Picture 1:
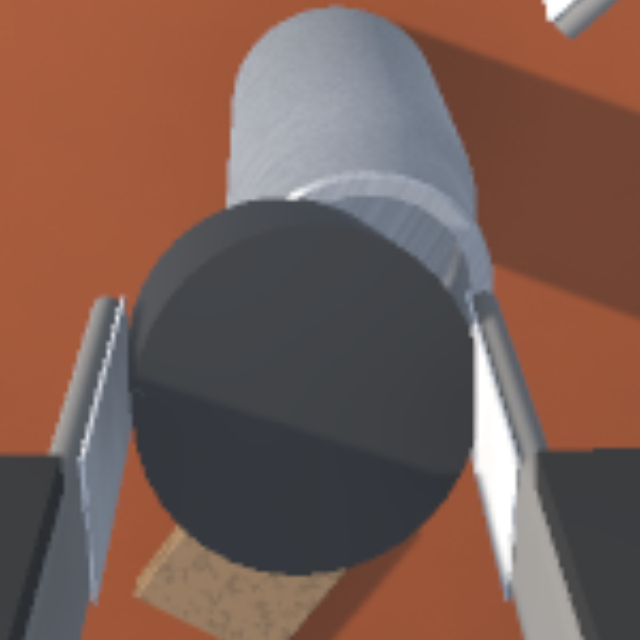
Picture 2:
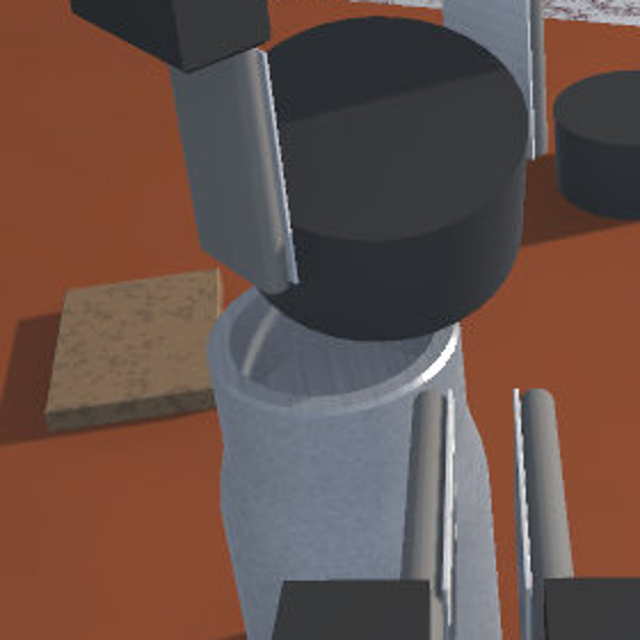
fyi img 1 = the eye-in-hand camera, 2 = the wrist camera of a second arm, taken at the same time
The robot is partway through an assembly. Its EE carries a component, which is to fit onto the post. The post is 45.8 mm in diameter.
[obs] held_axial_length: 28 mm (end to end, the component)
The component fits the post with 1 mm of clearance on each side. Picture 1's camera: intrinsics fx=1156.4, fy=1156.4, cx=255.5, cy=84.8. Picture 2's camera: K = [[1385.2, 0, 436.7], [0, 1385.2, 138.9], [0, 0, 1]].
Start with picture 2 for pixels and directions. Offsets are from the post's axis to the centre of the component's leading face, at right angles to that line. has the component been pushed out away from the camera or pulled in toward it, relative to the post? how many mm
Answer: pushed out away from the camera, 12 mm
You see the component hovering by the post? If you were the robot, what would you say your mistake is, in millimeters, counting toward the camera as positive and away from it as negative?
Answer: -12 mm
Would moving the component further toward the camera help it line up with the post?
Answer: Yes
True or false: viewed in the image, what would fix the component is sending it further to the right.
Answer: False
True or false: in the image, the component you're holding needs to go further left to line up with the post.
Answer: True
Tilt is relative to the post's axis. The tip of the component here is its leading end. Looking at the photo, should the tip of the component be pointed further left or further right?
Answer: It should be pointed further right.
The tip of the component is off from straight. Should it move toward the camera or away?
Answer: toward
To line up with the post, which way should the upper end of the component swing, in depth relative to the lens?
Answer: Away from the lens
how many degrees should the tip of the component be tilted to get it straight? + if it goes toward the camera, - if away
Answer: +19°
